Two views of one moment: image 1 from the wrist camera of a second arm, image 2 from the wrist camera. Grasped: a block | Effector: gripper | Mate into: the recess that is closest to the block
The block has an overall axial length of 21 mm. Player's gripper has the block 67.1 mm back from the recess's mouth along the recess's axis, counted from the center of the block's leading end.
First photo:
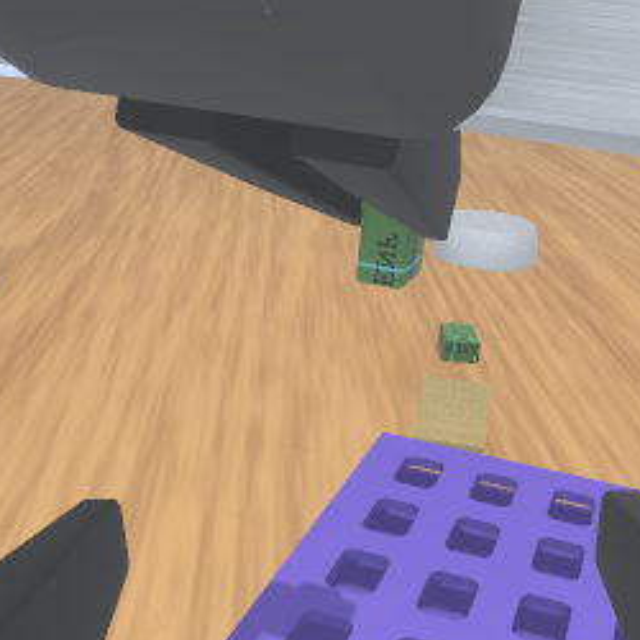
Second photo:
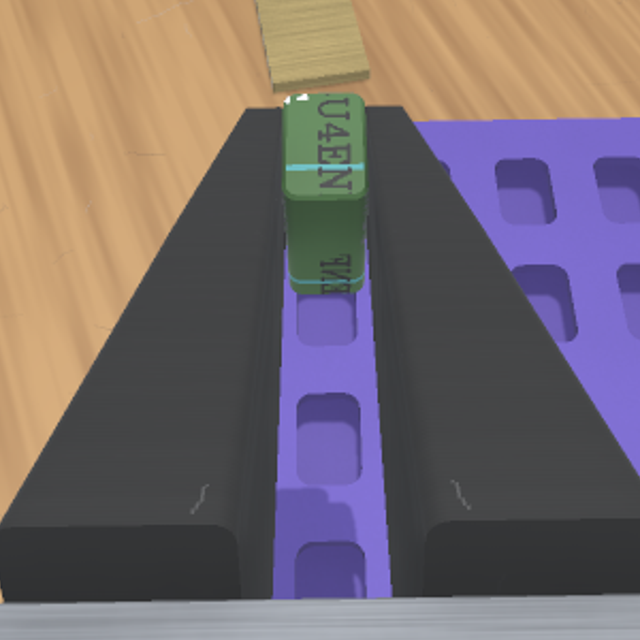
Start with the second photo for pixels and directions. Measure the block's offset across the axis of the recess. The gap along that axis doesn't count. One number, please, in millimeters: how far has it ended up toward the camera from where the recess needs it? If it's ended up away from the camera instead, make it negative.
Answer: +1 mm
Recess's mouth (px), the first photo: (358, 571)
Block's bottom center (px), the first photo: (389, 276)
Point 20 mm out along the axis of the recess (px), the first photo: (366, 494)
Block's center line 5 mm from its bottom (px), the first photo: (392, 248)
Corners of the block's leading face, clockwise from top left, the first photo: (356, 281), (379, 263), (420, 271), (400, 289)
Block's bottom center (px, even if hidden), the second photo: (326, 243)
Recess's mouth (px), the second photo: (328, 437)
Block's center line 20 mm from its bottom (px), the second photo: (324, 145)
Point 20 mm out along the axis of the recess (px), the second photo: (327, 392)
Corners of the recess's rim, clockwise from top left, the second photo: (296, 393), (359, 392), (362, 484), (296, 485)
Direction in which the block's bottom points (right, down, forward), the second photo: [0.01, 0.59, 0.81]
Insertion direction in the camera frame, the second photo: [0.01, 0.59, 0.81]
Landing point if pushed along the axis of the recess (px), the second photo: (329, 443)
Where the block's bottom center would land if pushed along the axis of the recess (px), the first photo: (357, 573)
